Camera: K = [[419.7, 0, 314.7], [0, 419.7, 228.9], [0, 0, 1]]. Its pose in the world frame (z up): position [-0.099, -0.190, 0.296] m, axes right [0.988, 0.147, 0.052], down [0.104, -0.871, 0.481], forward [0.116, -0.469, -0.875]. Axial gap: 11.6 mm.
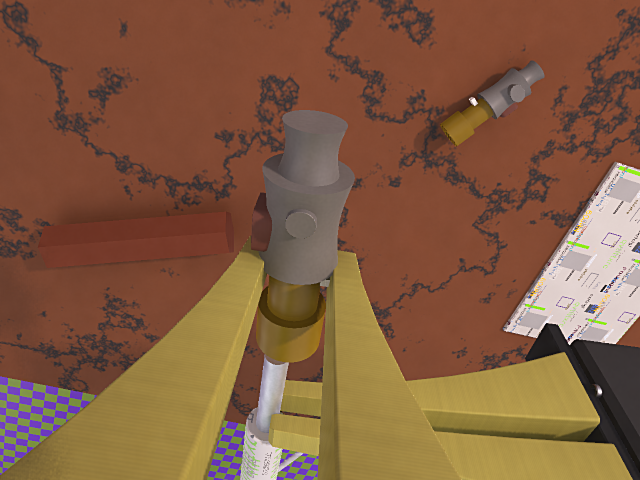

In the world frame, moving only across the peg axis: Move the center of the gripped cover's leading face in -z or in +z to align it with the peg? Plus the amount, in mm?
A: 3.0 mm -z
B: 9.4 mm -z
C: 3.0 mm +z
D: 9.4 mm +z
A

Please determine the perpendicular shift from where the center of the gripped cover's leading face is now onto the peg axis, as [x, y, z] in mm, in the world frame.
[-1.9, 0.3, -3.0]

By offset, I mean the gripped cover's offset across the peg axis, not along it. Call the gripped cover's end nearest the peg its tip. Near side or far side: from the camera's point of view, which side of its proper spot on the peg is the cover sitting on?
Near side

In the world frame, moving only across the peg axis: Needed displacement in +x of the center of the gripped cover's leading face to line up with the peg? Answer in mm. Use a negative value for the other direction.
-1.9

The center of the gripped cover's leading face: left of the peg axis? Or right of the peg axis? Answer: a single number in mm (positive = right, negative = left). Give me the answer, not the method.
2.2

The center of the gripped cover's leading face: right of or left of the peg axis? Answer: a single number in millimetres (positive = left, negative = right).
-2.2

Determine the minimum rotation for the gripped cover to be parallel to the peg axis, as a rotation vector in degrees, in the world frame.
[0, 0, -2]

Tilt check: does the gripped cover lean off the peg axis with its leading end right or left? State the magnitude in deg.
Right, 2 degrees

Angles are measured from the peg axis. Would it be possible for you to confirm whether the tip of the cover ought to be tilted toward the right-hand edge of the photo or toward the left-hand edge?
It ought to be tilted toward the left-hand edge.
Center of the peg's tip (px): (277, 354)
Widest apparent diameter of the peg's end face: 25 px
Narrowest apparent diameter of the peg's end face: 20 px
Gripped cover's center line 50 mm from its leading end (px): (307, 180)
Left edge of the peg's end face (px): (265, 352)
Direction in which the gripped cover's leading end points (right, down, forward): [-0.12, 0.82, 0.55]
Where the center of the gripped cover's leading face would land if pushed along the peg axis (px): (283, 363)
